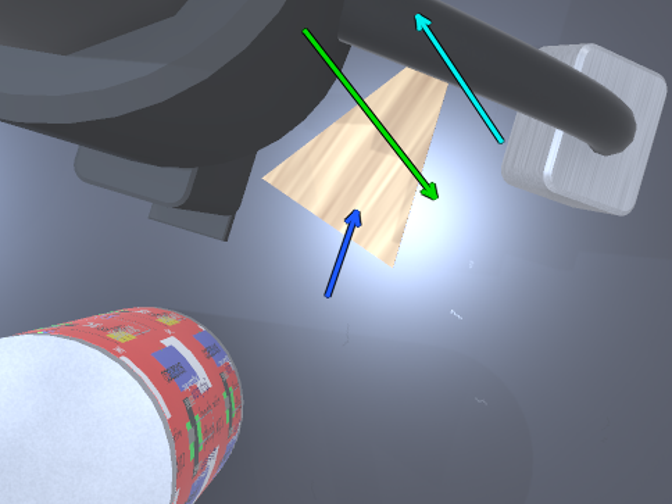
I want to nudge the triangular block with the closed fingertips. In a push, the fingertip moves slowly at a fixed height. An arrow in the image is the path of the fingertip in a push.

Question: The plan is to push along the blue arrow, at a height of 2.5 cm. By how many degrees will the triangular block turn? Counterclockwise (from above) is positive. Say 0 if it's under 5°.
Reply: 0
